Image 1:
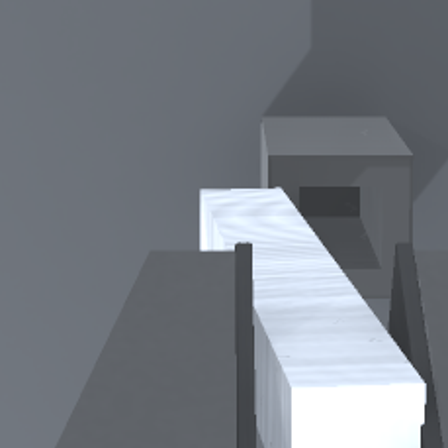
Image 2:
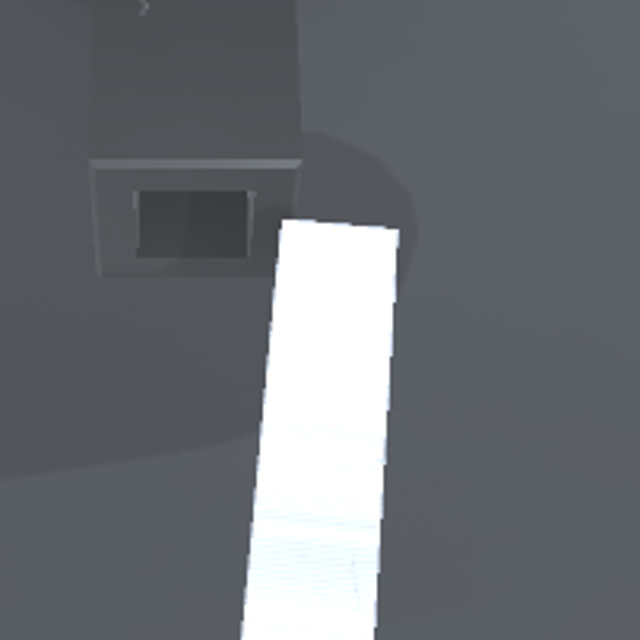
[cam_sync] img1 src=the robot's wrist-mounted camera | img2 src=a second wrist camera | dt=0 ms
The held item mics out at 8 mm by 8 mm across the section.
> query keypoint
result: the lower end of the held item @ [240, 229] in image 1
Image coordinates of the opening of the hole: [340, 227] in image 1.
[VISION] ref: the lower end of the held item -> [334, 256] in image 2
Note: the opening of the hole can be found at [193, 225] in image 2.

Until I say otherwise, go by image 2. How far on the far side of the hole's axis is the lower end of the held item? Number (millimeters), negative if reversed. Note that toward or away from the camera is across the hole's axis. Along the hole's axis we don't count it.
1.1

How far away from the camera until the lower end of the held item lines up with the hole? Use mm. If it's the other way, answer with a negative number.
-1.1

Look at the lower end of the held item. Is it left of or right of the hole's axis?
Right

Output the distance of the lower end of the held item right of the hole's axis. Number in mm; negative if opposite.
10.0

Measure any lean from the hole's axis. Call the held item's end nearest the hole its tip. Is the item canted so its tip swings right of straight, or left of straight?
Right

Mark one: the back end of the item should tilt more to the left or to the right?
right
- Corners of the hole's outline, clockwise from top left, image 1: [299, 186], [382, 186], [381, 268], [298, 268]
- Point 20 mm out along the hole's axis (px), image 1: [358, 280]
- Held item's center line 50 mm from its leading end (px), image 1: [333, 405]
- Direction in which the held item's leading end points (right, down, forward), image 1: [-0.11, -0.07, 0.99]
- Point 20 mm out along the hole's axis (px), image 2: [196, 479]
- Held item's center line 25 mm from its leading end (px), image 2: [309, 582]
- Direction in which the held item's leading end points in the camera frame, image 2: [0.11, -0.90, 0.43]
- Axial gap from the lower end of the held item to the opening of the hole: 2.3 mm
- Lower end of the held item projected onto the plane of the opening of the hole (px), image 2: [333, 228]
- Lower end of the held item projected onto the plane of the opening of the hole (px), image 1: [240, 223]
